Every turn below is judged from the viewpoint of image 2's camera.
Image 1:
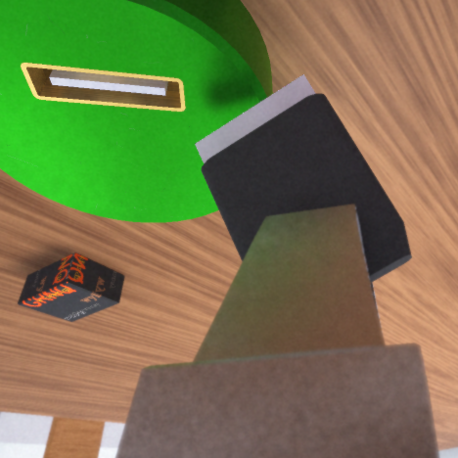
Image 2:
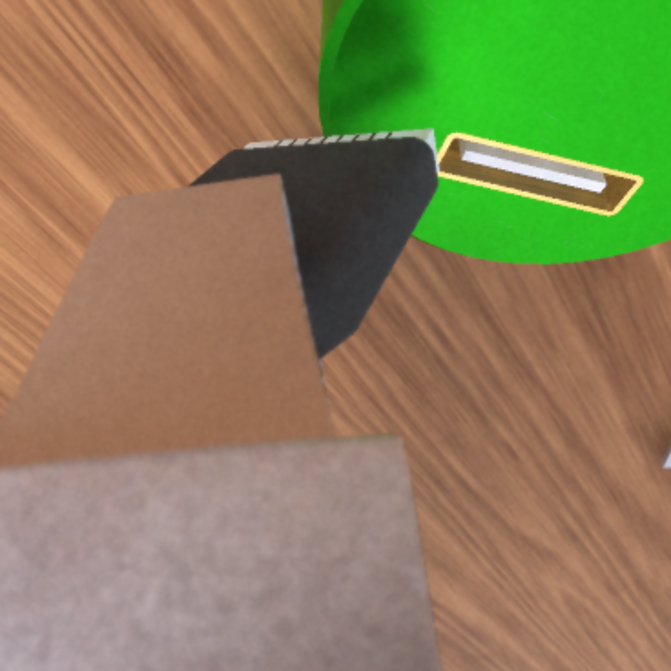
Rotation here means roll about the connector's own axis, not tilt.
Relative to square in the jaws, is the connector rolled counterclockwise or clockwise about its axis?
Counterclockwise
